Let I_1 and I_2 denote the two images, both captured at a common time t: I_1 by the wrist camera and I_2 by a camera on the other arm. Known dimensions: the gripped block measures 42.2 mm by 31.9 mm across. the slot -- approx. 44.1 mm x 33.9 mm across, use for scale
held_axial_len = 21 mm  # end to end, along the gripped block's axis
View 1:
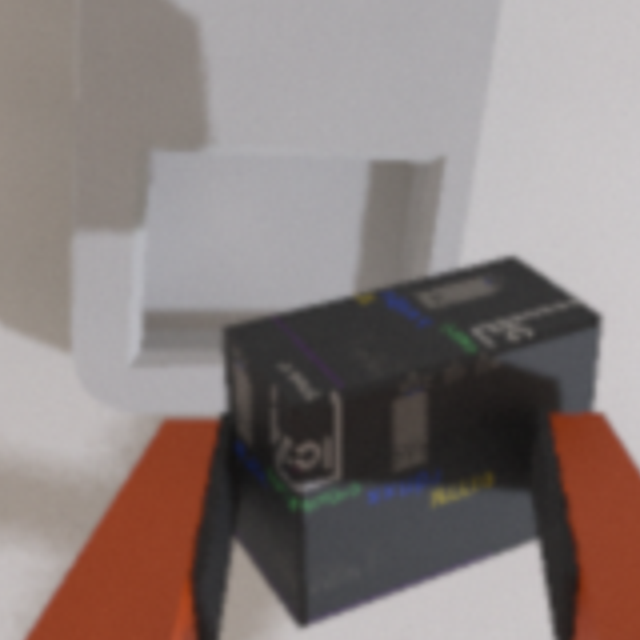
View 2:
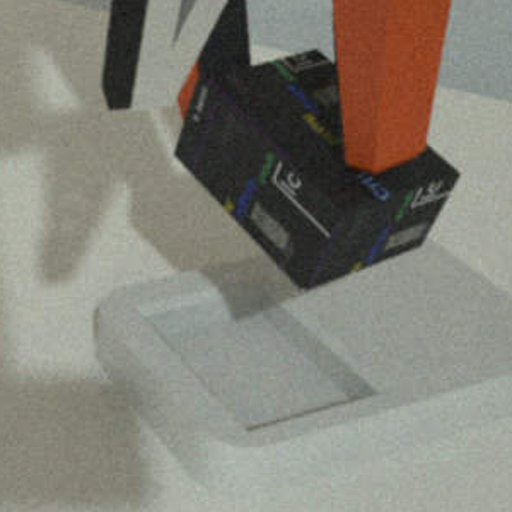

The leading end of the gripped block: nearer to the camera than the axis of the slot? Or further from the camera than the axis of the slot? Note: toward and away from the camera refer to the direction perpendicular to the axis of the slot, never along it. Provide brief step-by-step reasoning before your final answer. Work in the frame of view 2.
View 2: leading end at [293, 202], slot at [257, 346]
View 1: leading end at [373, 392], slot at [286, 261]
Let g be the gap along the axis, d the offset away from view 2's camera, and s the offset to the right in view 2
s ≈ 2.0 mm
In view 2 it looks 30.3 mm out along the axis: 0.82 g + 0.58 d = 30.3
In view 1 it looks 20.6 mm out along the axis: 0.44 g - 0.83 d - 0.35 s = 20.6
Solving: g = 40.1 mm, d = -4.4 mm
Final answer: Nearer
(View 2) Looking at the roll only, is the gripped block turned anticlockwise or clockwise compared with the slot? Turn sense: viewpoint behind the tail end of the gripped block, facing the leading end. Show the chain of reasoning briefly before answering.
Across its leading end, its midline runs from [233, 142] to [359, 269]
Matched to the slot, that would run from [243, 140] to [348, 272]
So it's rolled about 8° anticlockwise
Final answer: Anticlockwise
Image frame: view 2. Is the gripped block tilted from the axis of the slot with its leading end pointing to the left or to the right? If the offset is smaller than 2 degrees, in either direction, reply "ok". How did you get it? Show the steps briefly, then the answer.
Leading end at [293, 202]
20 mm back along its center line: [325, 127]
If it were straight, that would be at [309, 114]
The difference has a component of 17.9 px to the right
At about 5.28 px/mm, that's 17.9 / 5.28 = 3.4 mm
Its tail end leans asin(3.4 / 20) = 10° that way, so its leading end points to the left
Final answer: Left
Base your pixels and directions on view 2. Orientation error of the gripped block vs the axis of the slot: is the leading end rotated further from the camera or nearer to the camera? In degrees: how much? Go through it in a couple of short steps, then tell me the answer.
If it were straight, the gripped block would be seen about 62° from end-on
It's seen about 52° from end-on
Its tail end leans 62 - 52 = 10° nearer to the camera, so its leading end points further from the camera
Final answer: 10 degrees further
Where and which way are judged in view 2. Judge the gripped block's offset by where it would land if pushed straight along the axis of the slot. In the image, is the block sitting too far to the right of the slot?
Yes
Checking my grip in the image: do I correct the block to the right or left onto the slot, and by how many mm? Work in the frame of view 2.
Left, 2.0 mm
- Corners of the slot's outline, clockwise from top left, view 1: [150, 154], [432, 165], [405, 354], [141, 356]
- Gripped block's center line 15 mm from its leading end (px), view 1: [430, 448]
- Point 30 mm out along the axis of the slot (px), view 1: [325, 348]
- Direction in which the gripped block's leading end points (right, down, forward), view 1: [-0.50, -0.42, 0.76]
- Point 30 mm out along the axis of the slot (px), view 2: [277, 233]
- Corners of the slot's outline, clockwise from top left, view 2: [144, 309], [263, 281], [380, 386], [250, 423]
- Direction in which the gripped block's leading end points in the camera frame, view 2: [-0.14, 0.71, 0.69]
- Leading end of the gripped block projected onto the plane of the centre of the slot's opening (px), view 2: [264, 359]
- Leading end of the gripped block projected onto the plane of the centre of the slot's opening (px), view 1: [314, 269]
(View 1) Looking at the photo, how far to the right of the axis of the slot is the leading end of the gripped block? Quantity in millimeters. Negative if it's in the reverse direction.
3.5
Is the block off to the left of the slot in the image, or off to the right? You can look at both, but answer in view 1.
It's off to the right.
